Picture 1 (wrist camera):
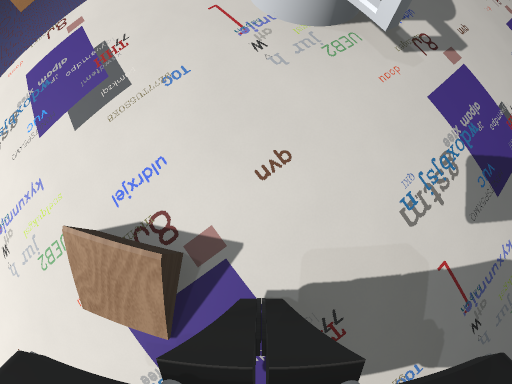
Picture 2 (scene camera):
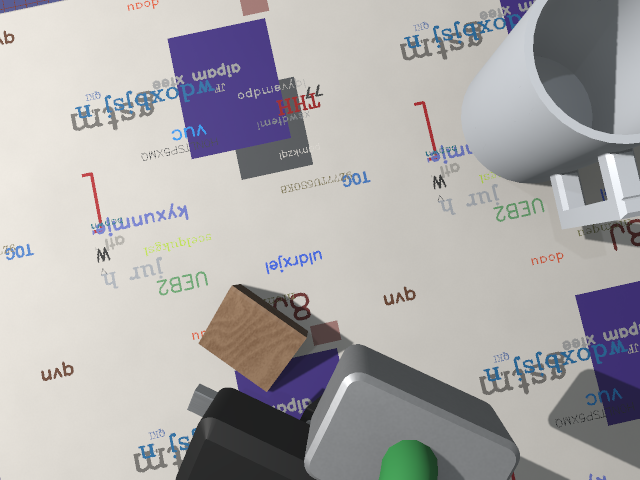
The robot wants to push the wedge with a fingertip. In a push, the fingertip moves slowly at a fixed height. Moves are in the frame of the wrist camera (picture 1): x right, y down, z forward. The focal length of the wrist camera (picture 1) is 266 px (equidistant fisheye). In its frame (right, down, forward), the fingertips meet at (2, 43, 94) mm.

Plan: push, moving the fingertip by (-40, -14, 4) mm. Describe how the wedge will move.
It slides, and turns counterclockwise by about 15° (seen from above).
